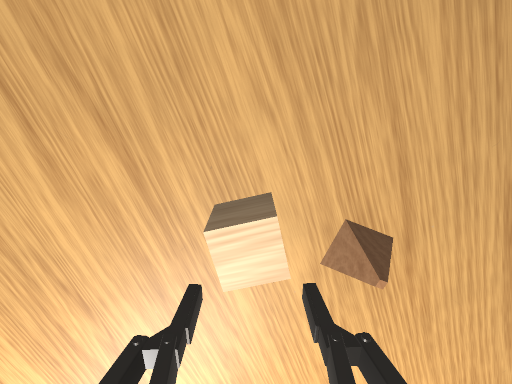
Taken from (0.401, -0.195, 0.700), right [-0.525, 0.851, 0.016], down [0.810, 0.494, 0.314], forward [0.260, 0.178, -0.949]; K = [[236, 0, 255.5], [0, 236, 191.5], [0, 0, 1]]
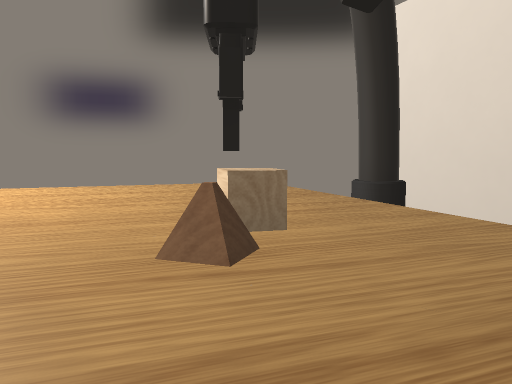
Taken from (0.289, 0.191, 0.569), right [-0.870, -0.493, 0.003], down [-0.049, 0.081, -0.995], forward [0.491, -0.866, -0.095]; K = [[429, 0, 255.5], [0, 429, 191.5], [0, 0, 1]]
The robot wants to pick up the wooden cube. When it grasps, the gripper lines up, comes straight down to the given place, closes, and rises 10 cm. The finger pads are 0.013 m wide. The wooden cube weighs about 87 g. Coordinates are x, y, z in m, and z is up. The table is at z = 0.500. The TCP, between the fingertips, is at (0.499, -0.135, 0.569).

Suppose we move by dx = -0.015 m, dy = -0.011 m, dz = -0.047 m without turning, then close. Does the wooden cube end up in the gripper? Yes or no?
Yes
